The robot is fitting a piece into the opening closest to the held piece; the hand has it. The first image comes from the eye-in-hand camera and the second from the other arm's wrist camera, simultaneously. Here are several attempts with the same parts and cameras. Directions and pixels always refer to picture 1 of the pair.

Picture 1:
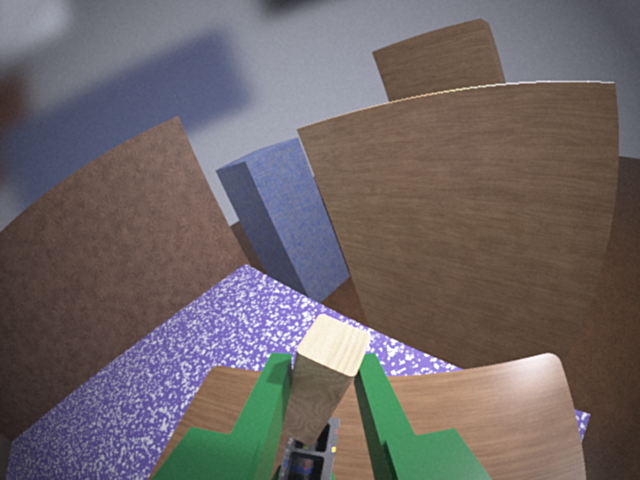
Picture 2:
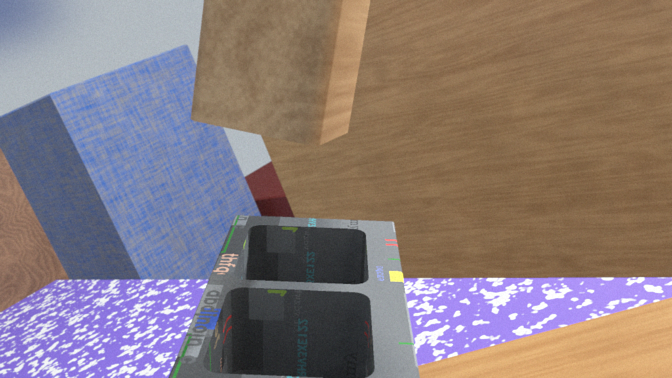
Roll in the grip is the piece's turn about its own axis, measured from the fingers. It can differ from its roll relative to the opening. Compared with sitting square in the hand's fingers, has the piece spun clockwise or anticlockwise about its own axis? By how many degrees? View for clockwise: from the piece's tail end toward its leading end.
clockwise, 23°
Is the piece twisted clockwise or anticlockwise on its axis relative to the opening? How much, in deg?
clockwise, 15°
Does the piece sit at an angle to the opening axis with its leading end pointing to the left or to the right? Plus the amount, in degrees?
left, 8°
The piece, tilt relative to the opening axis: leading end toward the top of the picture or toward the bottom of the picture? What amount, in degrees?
down, 5°
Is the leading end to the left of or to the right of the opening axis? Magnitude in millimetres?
left, 6.4 mm
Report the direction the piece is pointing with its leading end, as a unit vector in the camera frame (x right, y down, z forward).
[-0.18, 0.85, 0.50]

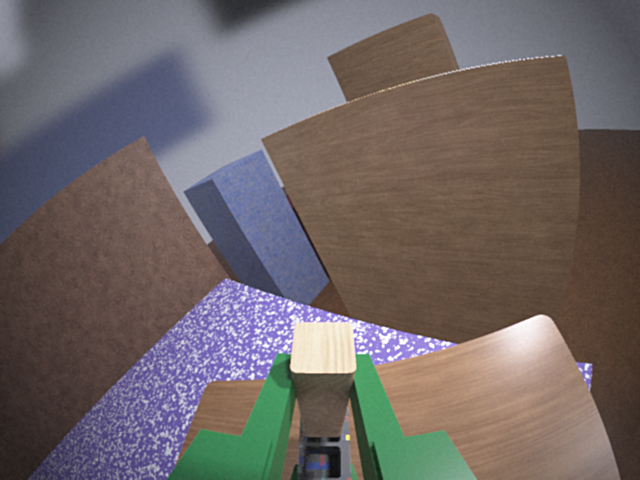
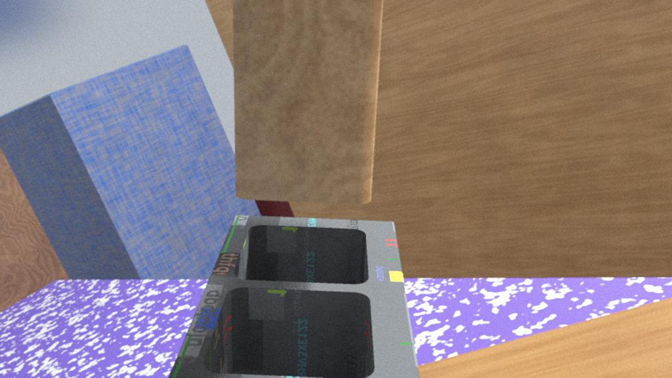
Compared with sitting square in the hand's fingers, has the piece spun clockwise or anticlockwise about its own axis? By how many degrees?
0°
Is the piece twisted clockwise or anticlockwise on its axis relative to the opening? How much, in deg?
0°
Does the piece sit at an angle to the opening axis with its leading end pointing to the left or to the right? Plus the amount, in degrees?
0°
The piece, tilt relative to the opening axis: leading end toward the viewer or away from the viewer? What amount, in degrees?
0°
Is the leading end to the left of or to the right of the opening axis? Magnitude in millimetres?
0.0 mm
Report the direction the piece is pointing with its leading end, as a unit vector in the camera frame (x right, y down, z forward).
[0.01, 0.83, 0.55]

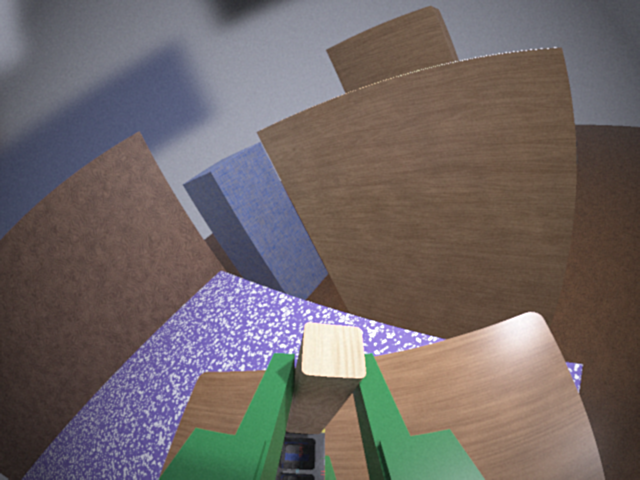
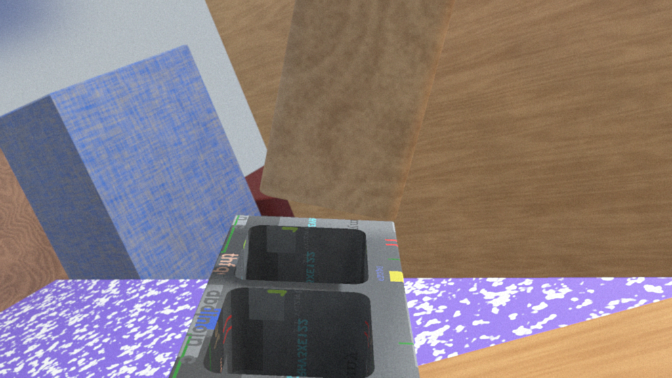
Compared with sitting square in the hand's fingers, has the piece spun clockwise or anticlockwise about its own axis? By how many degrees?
0°
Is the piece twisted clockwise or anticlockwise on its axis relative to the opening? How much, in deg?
0°
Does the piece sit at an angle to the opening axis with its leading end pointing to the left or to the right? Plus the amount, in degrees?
left, 10°
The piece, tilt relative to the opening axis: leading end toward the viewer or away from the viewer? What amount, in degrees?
away, 3°
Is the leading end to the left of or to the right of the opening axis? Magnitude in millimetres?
right, 3.6 mm
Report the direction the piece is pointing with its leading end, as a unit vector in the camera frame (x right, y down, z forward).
[-0.17, 0.80, 0.57]

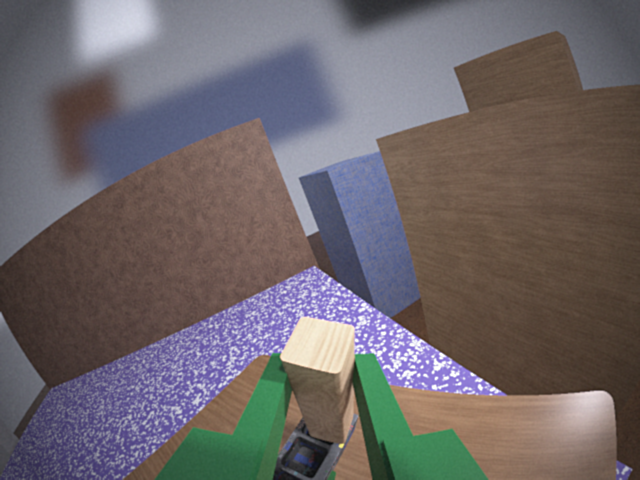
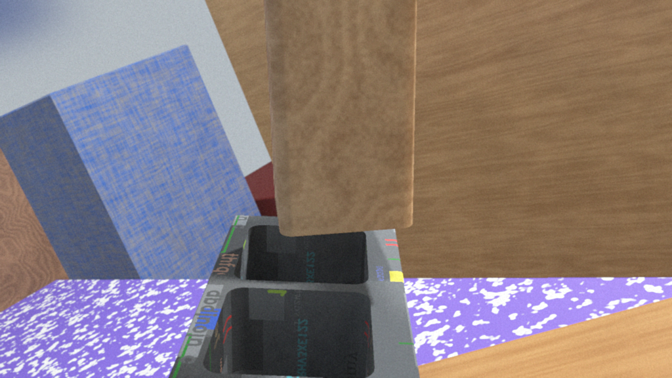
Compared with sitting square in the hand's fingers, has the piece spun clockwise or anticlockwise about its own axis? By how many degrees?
clockwise, 18°
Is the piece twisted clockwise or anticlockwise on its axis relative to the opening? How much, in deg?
anticlockwise, 9°
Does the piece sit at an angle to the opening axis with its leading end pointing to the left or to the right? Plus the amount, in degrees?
right, 3°
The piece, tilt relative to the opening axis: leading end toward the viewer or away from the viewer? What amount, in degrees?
toward, 2°
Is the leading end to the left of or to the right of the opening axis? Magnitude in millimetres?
right, 5.7 mm
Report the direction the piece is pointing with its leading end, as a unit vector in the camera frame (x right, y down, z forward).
[0.09, 0.86, 0.51]

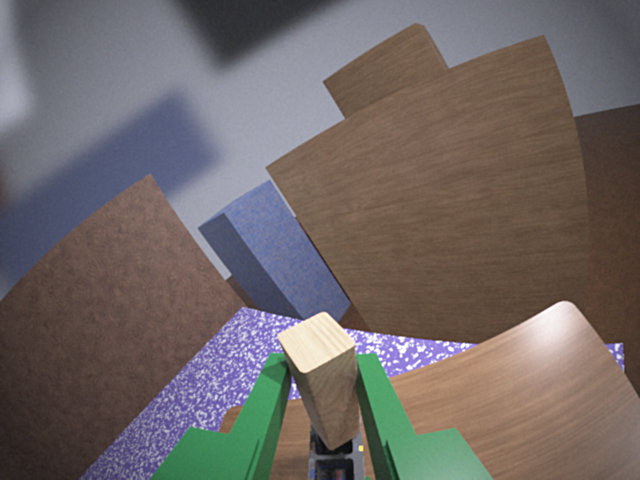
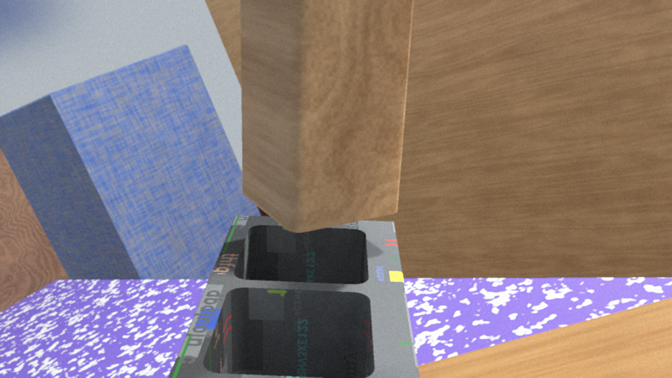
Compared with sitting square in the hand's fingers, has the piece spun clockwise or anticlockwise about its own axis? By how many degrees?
anticlockwise, 32°
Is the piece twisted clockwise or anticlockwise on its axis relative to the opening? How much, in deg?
anticlockwise, 32°
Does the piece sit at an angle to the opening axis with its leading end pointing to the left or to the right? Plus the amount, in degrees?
0°
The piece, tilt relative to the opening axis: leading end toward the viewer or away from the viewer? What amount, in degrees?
0°
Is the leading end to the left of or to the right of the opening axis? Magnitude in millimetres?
right, 3.3 mm
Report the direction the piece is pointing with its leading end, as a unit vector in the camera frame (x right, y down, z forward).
[0.13, 0.88, 0.46]
